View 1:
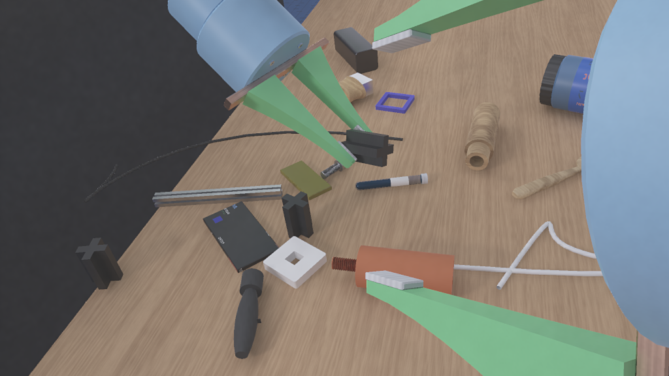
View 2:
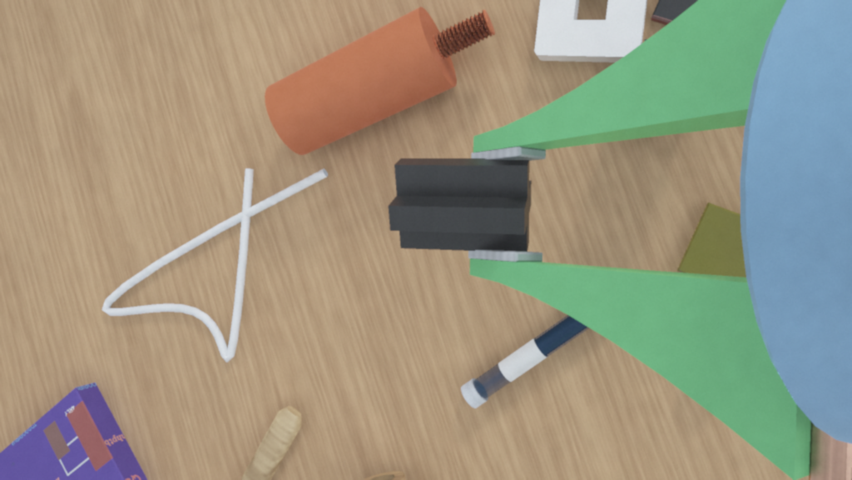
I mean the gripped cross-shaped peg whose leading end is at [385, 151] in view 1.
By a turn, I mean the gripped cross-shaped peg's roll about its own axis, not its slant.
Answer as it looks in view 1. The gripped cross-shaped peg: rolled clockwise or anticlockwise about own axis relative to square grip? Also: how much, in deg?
21° clockwise
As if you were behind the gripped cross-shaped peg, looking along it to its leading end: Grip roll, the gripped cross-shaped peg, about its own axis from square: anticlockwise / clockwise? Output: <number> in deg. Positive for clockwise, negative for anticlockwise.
-21
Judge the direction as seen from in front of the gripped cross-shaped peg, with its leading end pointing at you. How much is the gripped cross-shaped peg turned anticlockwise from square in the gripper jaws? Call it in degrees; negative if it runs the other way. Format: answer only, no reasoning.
-21
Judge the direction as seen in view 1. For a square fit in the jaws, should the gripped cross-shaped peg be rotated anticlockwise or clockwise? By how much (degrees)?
21° anticlockwise
